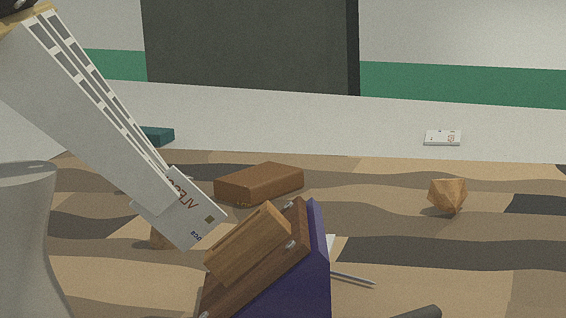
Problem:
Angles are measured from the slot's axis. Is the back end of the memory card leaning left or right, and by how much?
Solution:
Left, 4°
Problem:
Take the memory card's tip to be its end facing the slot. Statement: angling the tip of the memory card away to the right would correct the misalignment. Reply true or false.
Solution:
false
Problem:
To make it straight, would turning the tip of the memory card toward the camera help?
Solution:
Yes
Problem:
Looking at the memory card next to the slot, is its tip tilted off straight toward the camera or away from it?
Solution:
Its tip is tilted off away from the camera.
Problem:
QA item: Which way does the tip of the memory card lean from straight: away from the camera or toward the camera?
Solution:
The tip leans 13° away from the camera.
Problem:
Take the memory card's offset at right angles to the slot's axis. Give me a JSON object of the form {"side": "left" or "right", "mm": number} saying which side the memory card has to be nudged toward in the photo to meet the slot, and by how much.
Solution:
{"side": "right", "mm": 9.3}
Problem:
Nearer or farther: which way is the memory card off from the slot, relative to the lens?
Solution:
Farther
